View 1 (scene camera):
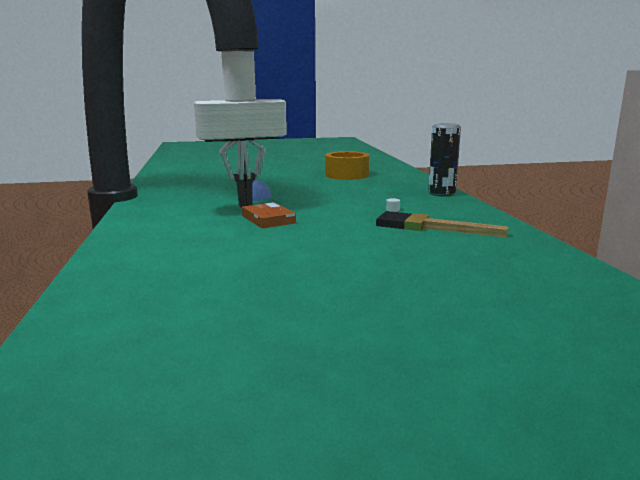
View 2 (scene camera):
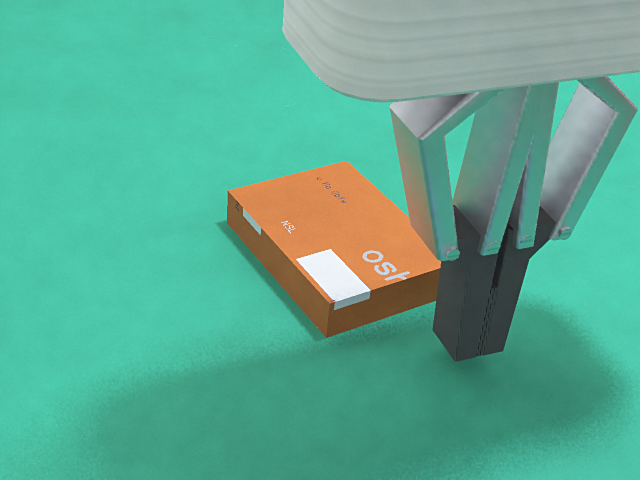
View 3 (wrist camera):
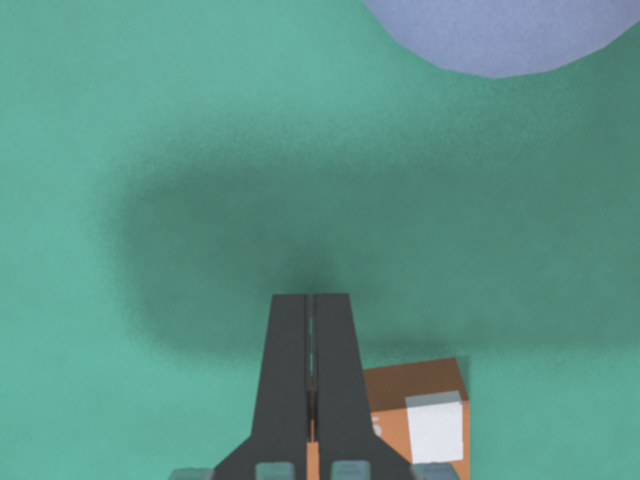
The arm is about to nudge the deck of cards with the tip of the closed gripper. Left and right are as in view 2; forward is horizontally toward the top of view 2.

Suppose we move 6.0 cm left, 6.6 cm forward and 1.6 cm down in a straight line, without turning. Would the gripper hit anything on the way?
Yes
